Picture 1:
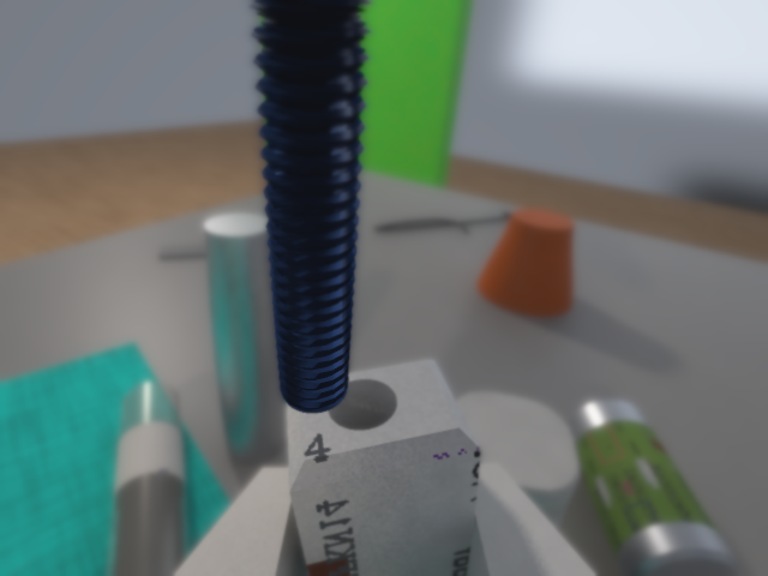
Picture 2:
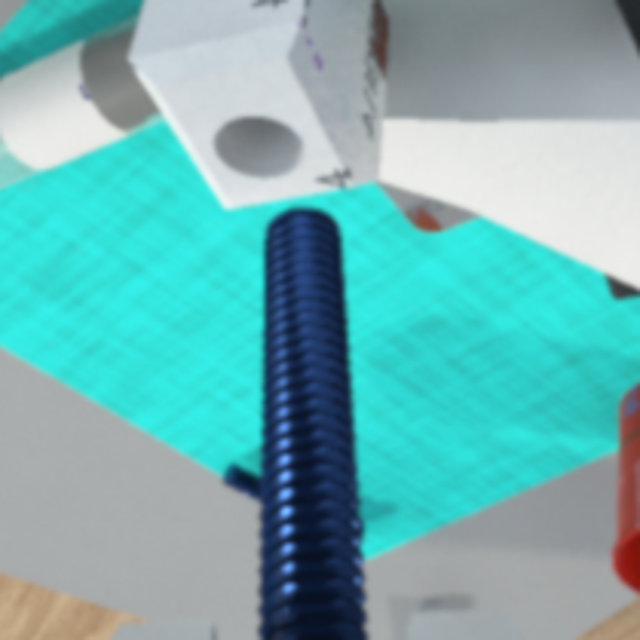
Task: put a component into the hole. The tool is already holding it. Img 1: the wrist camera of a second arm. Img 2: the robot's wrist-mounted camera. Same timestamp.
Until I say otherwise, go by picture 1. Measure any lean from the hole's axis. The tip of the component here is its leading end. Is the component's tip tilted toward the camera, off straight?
No.
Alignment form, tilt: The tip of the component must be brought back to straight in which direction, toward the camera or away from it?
The tip must be brought back 8.6° toward the camera.
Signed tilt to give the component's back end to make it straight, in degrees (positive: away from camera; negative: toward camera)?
+8.6°
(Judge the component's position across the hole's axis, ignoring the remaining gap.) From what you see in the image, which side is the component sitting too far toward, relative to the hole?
The left
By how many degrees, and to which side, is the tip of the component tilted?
6.2° to the left
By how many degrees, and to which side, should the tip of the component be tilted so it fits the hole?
6.2° to the right
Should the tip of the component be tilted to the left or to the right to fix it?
The tip should be tilted to the right.
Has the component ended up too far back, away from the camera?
No
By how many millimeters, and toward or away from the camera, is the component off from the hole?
4 mm toward the camera.
